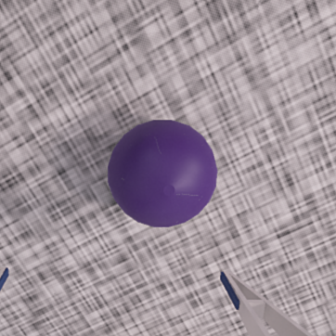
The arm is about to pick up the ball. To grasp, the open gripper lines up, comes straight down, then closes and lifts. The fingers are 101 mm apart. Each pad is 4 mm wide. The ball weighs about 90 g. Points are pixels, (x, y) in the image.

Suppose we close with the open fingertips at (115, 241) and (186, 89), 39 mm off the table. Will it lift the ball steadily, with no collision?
Yes.
